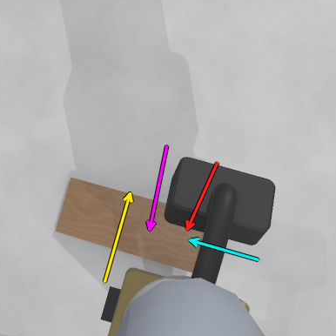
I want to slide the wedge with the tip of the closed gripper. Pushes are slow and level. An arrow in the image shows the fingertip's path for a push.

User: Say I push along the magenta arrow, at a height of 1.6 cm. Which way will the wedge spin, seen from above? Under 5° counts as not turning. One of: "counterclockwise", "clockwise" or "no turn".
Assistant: no turn
